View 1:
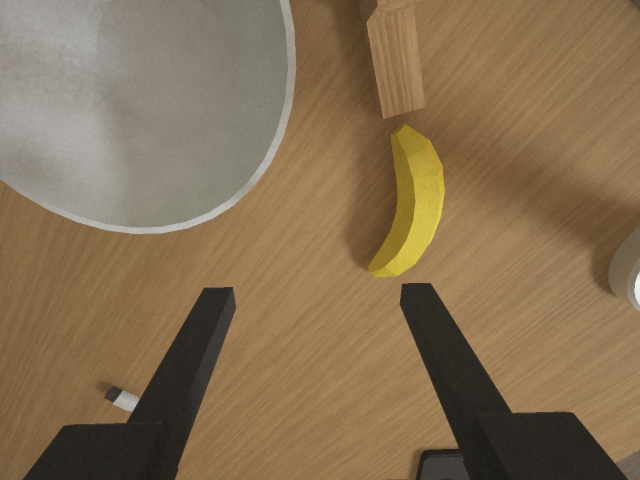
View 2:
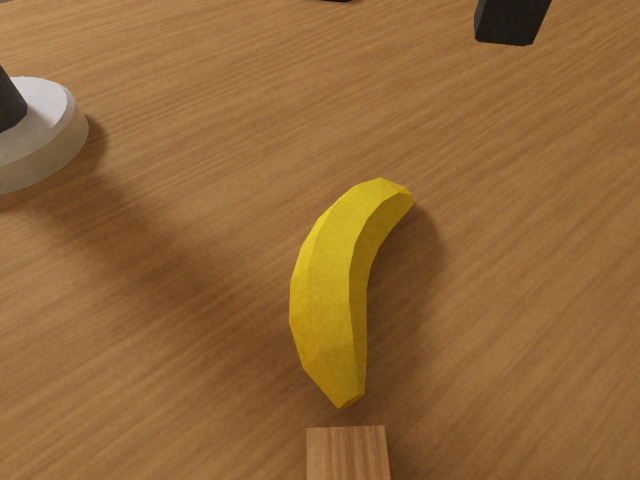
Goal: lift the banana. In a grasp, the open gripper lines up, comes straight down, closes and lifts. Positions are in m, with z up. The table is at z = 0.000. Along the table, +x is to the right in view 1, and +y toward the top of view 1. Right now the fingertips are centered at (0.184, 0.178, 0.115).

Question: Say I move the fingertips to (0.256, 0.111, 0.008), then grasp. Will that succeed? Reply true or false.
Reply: false

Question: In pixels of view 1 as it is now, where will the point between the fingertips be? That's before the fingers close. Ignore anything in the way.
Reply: (406, 286)

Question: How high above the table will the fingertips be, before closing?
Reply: 0.008 m

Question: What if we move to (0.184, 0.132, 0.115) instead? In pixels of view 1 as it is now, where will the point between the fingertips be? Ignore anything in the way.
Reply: (318, 377)

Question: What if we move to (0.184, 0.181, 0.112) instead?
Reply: (317, 283)

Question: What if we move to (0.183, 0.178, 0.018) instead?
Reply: (315, 212)

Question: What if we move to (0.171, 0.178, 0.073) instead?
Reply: (292, 247)

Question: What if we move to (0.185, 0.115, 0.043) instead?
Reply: (318, 310)

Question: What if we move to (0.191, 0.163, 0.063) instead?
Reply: (329, 263)

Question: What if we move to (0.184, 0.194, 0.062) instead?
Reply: (316, 212)
